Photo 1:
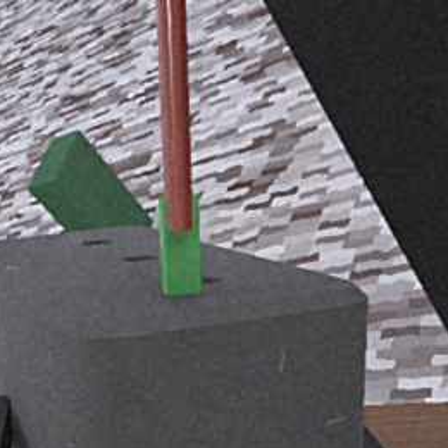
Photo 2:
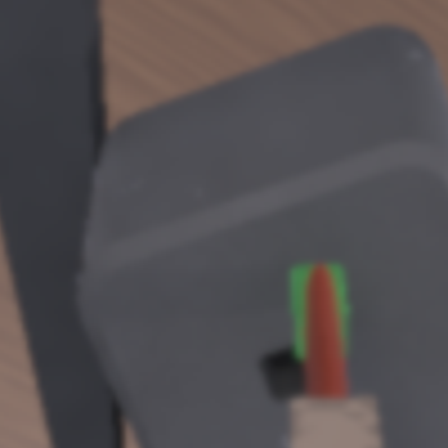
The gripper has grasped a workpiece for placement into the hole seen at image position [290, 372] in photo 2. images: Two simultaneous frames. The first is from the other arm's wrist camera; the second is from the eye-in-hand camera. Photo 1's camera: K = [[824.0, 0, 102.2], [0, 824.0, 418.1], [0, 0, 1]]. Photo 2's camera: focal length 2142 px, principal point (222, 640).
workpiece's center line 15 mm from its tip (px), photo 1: (176, 142)
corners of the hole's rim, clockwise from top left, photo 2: (255, 358), (306, 340), (325, 387), (273, 404)
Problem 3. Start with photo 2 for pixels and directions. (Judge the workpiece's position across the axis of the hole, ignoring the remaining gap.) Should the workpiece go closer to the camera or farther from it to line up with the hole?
Farther
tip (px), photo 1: (182, 290)
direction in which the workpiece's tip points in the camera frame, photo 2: [0.01, -0.52, 0.85]
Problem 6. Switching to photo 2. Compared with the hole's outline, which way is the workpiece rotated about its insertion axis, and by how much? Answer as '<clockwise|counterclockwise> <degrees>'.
clockwise 18
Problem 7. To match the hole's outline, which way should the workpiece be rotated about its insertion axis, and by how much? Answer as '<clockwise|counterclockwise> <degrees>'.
counterclockwise 18
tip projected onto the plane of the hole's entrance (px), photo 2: (317, 285)
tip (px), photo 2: (317, 287)
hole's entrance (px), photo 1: (198, 280)
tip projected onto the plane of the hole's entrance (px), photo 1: (182, 294)
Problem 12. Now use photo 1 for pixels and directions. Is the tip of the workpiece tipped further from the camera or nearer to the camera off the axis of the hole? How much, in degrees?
0°
